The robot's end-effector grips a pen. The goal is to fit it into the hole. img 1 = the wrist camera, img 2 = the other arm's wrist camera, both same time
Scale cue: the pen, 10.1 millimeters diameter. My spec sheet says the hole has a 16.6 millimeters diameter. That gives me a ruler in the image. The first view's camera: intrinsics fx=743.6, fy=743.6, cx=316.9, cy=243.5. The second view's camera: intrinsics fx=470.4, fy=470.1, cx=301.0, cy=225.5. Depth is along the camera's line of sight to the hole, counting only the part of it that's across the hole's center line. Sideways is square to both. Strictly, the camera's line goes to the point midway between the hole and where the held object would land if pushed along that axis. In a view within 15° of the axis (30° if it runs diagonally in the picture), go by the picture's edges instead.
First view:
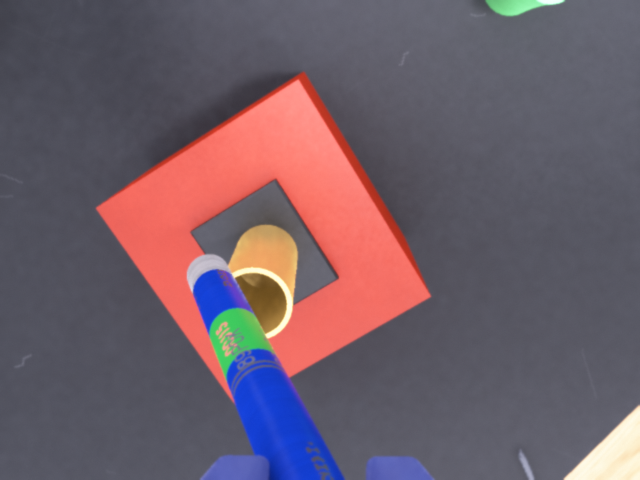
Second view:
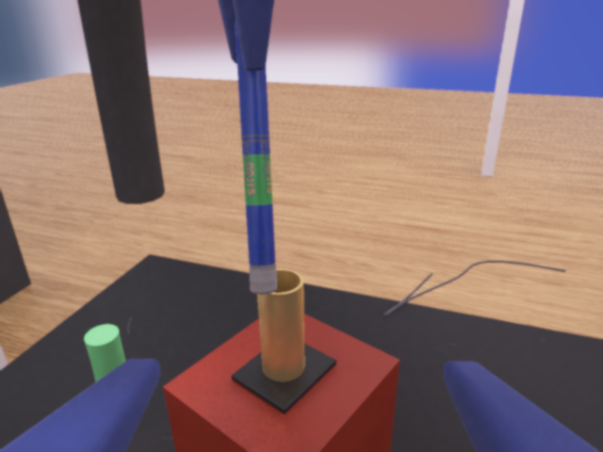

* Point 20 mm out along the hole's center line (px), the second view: [278, 237]
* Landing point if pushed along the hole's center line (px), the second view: [264, 300]
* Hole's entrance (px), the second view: [280, 281]
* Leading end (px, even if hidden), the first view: [207, 272]
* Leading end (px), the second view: [263, 291]
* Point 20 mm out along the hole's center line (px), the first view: [245, 334]
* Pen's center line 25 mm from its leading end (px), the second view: [260, 226]
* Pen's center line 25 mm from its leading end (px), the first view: [227, 314]
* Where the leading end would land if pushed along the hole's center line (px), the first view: [209, 268]

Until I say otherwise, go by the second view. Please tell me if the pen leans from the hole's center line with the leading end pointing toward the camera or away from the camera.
Toward

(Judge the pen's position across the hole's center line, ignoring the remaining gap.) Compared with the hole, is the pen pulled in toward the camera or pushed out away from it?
Pulled in

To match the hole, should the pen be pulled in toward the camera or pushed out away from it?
Pushed out
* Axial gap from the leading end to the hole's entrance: 4.0 mm
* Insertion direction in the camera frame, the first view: [0.00, -0.26, 0.97]
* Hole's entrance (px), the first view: [253, 304]

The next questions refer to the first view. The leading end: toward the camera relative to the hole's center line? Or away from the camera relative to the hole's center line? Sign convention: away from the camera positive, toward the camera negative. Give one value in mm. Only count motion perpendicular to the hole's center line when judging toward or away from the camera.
-5.1

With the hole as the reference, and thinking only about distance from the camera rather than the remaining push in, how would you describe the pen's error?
Closer to the camera than the target

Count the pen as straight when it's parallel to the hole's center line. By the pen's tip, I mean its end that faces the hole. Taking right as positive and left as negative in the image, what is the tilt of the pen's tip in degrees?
-18°

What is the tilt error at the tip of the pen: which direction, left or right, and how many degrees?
Left, 18°
